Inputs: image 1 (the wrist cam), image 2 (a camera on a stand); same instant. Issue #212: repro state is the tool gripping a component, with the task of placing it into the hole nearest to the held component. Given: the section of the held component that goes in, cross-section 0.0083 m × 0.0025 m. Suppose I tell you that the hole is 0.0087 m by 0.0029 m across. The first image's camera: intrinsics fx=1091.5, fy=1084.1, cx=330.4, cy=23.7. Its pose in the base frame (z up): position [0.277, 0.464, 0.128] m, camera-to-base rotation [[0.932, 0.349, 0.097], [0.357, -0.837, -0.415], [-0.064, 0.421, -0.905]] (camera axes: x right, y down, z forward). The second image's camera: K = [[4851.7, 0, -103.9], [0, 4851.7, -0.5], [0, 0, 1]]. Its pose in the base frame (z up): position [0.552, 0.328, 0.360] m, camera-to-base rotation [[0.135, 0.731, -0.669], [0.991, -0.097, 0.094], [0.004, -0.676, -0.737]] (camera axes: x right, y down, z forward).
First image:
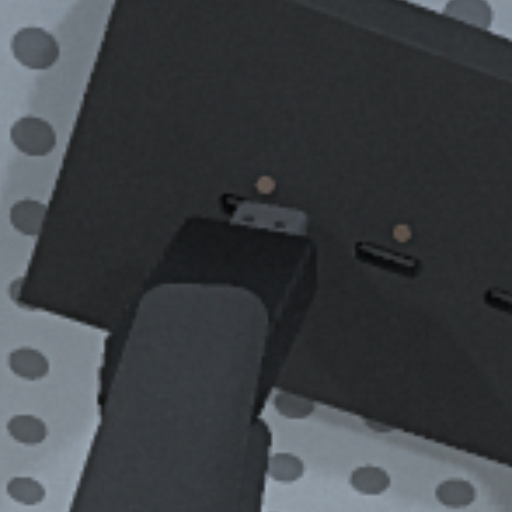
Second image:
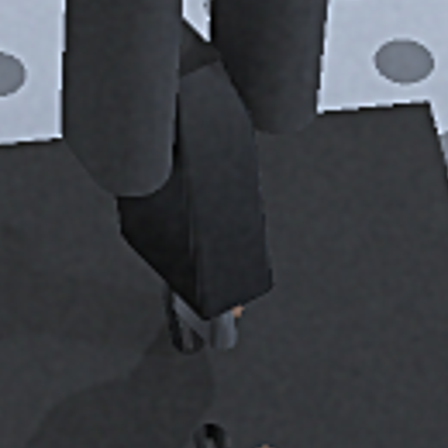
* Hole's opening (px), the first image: (253, 212)
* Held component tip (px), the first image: (274, 213)
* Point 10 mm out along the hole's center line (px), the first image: (241, 267)
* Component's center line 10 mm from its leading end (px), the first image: (243, 269)
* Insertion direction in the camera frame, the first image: [0.06, -0.42, 0.90]
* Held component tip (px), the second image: (205, 324)
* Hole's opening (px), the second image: (183, 315)
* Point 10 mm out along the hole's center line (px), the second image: (188, 242)
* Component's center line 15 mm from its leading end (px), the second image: (187, 194)
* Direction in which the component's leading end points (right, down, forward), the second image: [0.14, 0.79, 0.60]
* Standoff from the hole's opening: 1.0 mm
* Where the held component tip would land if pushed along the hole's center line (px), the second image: (205, 332)
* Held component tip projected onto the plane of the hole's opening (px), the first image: (275, 208)

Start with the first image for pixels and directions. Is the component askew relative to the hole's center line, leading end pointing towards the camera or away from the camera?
Towards

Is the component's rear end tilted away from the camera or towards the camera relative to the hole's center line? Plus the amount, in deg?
5° away

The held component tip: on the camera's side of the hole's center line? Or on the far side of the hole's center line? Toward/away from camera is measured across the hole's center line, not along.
Camera's side

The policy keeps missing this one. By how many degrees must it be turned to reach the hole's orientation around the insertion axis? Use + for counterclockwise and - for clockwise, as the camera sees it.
-21°

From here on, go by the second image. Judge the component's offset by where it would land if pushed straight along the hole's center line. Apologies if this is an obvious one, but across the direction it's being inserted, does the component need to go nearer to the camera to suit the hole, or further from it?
further

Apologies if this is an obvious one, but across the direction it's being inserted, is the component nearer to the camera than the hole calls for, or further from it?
nearer

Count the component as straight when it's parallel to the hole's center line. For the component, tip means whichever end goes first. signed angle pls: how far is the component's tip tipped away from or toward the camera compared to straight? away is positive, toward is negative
-9°
